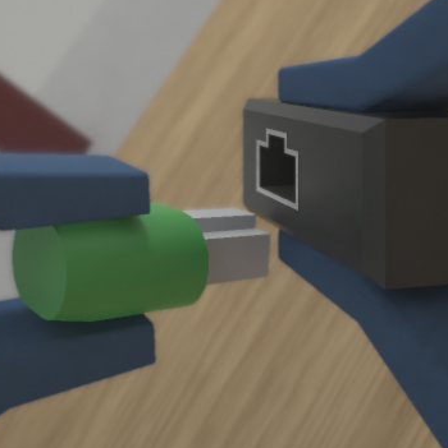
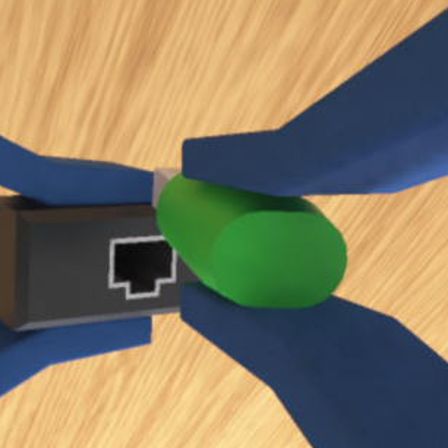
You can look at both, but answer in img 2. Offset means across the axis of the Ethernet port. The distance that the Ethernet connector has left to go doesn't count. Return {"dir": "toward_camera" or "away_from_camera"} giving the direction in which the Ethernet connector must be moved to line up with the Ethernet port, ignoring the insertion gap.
{"dir": "toward_camera"}
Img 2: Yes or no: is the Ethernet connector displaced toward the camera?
No
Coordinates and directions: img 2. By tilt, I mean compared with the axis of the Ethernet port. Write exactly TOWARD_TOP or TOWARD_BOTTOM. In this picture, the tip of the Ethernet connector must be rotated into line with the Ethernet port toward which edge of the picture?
TOWARD_BOTTOM
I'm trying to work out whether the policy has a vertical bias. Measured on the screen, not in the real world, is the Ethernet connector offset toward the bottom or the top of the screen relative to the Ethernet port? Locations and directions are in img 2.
Top
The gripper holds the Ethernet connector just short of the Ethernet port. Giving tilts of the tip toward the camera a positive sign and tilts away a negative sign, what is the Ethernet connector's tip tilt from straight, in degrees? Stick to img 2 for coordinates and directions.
-18°
